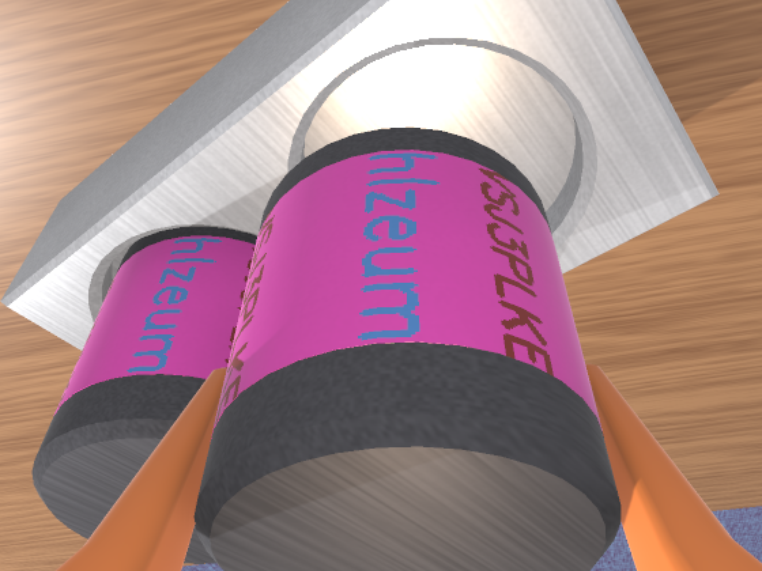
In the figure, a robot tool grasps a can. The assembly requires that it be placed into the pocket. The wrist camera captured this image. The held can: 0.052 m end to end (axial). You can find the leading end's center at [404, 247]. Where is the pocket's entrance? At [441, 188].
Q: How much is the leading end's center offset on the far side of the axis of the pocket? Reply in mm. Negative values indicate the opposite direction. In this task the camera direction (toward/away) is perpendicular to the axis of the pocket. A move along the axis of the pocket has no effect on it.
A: +1.3

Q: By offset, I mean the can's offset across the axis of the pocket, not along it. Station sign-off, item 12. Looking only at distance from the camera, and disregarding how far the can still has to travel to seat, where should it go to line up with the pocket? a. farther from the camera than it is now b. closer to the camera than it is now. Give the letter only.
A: b

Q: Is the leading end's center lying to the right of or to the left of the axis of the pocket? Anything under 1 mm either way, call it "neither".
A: left

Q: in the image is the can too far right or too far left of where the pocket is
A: too far left

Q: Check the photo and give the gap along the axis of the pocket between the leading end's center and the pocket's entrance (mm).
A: 14.2 mm

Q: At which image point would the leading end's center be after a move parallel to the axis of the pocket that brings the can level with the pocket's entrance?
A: [403, 195]

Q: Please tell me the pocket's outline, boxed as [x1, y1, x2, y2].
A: [300, 50, 584, 290]

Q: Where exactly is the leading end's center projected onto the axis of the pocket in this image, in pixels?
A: [445, 239]

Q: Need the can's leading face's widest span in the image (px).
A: 260 px

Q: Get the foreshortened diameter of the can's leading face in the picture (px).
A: 201 px
